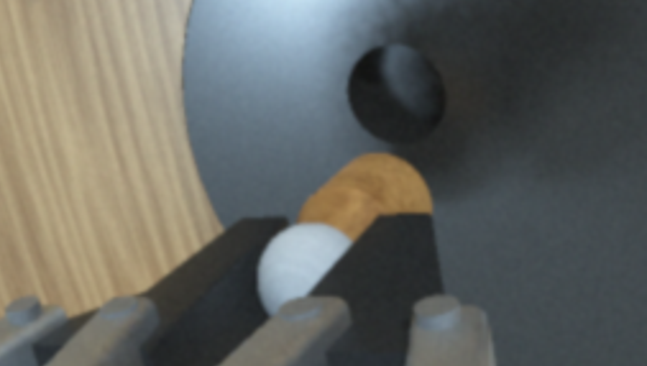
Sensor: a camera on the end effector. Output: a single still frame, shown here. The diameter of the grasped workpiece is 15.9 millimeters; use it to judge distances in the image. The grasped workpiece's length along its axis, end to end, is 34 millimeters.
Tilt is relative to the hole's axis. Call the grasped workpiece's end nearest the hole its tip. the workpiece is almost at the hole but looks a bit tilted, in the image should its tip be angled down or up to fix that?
its tip should be angled up.
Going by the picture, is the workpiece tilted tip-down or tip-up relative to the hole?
tip-down
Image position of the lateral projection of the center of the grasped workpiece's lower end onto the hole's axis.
(372, 124)
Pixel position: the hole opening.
(395, 95)
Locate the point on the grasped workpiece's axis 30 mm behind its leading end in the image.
(302, 290)
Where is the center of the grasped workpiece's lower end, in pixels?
(383, 202)
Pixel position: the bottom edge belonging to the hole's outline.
(404, 144)
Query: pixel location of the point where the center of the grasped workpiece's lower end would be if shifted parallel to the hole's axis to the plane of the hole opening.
(405, 169)
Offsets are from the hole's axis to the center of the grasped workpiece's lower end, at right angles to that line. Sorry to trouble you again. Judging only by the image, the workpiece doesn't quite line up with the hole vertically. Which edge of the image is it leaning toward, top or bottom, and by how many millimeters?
Bottom, 12.5 mm
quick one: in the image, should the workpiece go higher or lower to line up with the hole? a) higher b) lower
a
